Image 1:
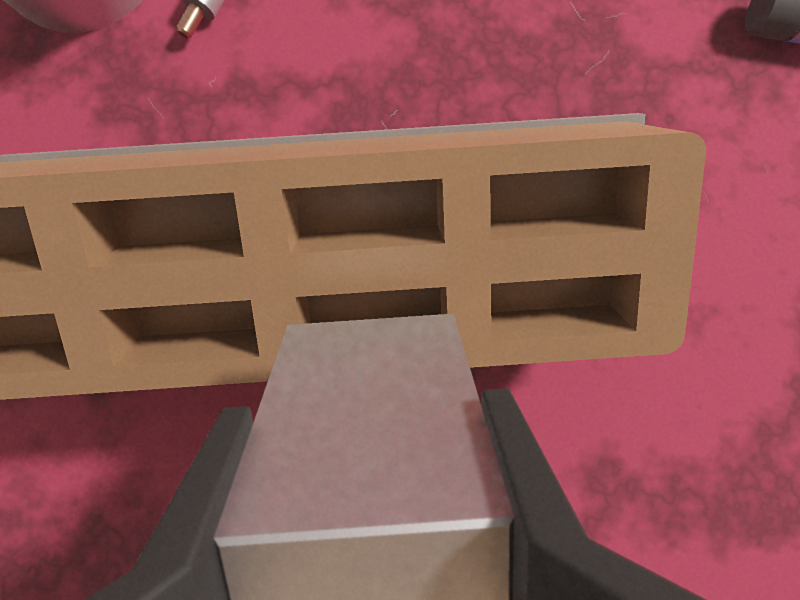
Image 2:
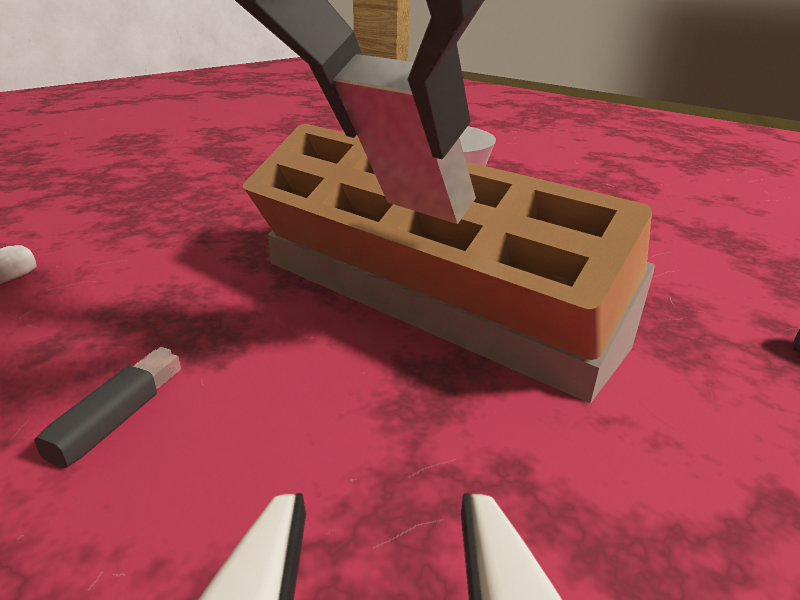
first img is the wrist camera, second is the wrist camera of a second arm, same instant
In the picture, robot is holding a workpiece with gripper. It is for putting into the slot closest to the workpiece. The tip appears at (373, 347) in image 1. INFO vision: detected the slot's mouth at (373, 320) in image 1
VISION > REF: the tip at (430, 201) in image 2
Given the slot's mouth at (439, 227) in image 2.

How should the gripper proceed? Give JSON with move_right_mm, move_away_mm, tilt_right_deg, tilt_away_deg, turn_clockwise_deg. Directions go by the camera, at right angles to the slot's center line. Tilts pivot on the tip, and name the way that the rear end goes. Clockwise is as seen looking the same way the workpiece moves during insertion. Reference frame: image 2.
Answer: {"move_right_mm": -0.2, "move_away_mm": 0.1, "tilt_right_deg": 1, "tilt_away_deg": 1, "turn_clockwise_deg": 0}
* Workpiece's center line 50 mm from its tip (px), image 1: (369, 522)
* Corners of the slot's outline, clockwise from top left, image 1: (295, 296), (446, 286), (448, 343), (302, 353)
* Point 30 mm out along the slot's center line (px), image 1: (371, 383)
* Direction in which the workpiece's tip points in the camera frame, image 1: [-0.03, -0.37, 0.93]
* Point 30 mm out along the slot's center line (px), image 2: (420, 172)
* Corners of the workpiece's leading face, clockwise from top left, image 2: (406, 181), (473, 200), (457, 223), (390, 202)
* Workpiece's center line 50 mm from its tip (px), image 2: (392, 95)
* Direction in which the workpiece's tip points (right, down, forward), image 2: [0.29, 0.55, 0.79]
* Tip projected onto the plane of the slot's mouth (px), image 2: (439, 227)
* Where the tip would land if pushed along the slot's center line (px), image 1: (374, 320)
